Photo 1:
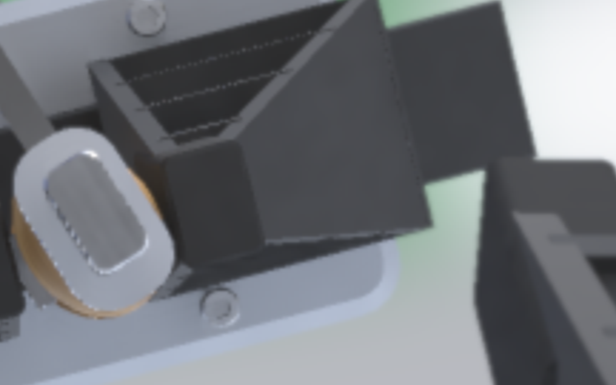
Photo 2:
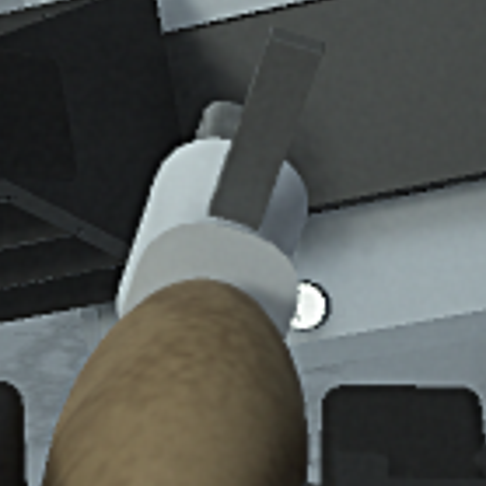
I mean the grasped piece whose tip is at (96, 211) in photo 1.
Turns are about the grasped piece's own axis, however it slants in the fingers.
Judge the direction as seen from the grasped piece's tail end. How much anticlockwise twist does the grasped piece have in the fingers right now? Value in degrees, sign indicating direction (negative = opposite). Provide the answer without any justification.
-18

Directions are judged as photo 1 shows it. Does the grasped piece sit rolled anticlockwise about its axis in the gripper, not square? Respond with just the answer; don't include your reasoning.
yes
